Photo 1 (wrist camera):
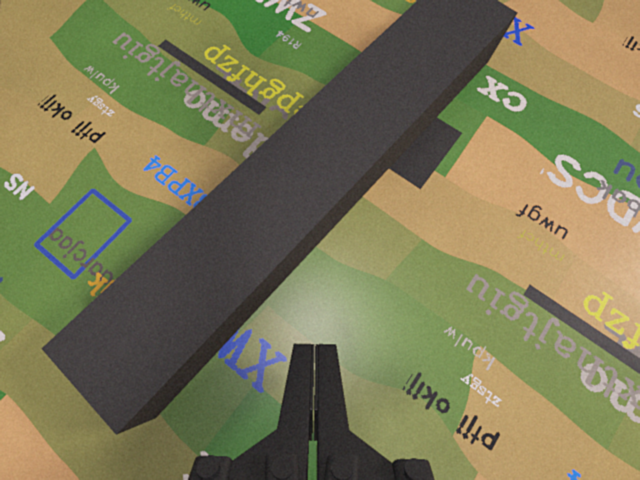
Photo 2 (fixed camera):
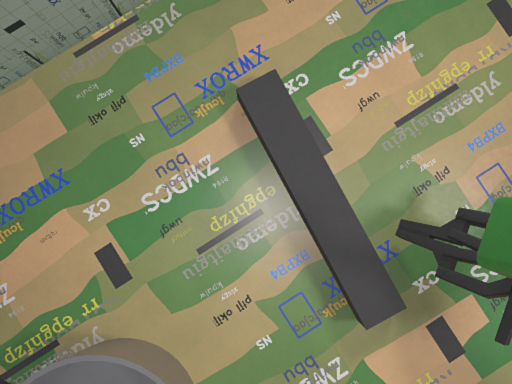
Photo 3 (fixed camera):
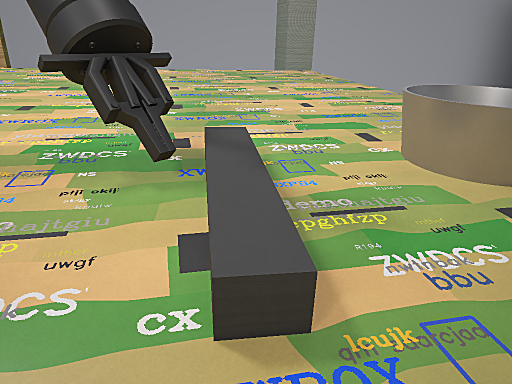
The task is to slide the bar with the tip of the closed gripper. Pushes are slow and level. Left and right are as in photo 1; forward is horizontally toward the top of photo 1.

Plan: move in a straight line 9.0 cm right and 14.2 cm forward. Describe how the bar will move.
It slides along with almost no turn.
